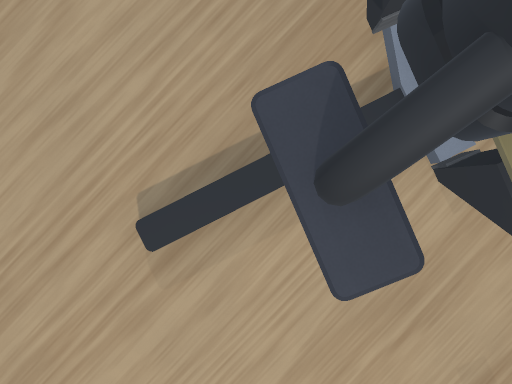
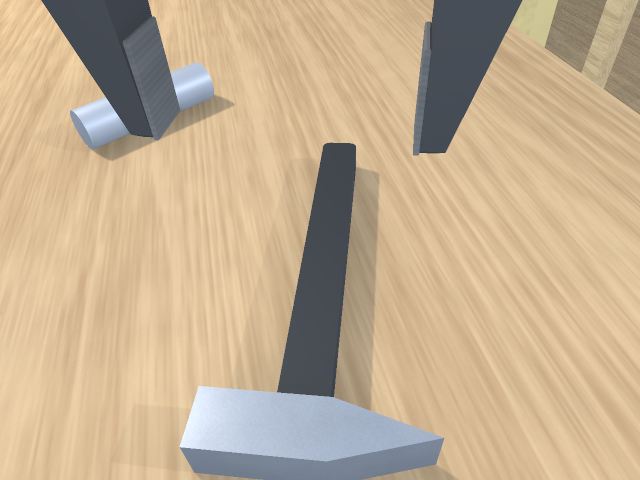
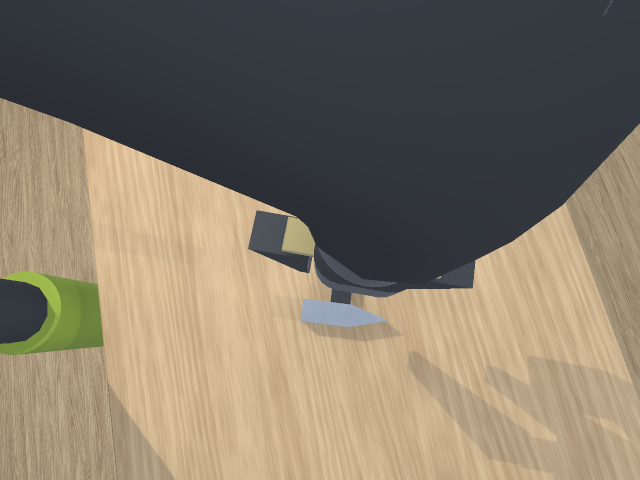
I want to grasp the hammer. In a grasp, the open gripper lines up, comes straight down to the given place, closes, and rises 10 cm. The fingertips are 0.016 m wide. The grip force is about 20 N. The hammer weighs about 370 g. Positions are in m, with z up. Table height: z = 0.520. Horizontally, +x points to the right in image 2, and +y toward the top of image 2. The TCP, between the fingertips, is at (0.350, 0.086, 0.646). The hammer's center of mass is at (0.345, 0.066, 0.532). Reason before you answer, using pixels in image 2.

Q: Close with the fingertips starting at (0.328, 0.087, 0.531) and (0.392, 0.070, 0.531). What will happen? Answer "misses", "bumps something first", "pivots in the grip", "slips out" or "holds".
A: Open fingertips: (261, 364) and (413, 398)
Their height above the table: 0.011 m
Way in: clear.
The fingers overlap it by 0.007 m from their tips.
Width at the pads: 0.021 m
Once gripped, the pads press on it head-on.
Weight: about 370 g
Center of mass: (296, 409), 0.017 m horizontally from the middle of where it's gripped
The pads can hold that.
Answer: holds
